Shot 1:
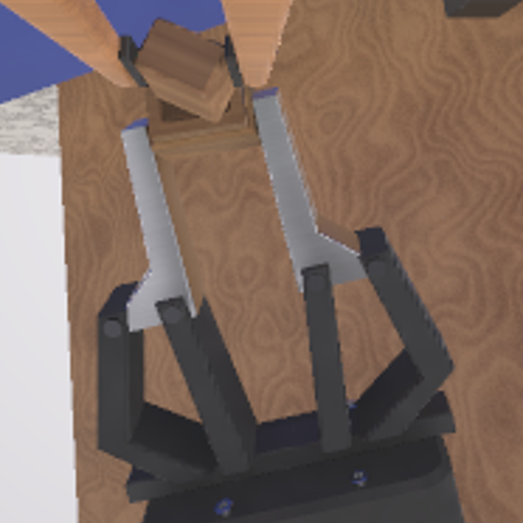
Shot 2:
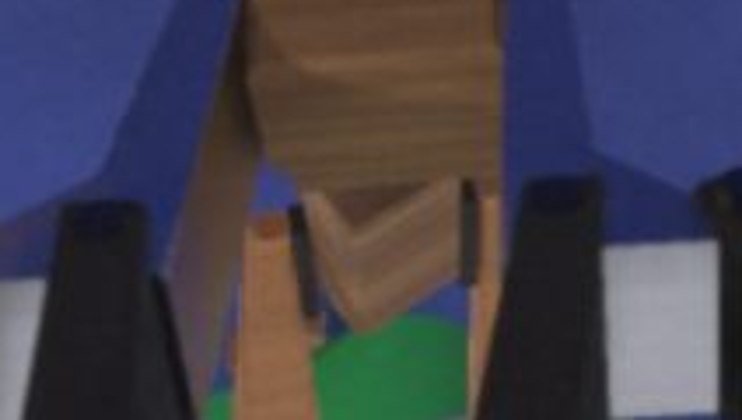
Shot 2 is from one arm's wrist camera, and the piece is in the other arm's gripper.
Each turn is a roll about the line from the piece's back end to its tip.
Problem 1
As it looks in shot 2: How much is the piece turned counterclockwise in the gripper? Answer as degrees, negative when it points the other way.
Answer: 24
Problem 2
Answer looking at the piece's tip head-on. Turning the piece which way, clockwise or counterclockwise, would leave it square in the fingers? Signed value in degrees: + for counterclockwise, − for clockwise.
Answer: -24
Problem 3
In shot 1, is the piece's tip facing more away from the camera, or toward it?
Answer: away
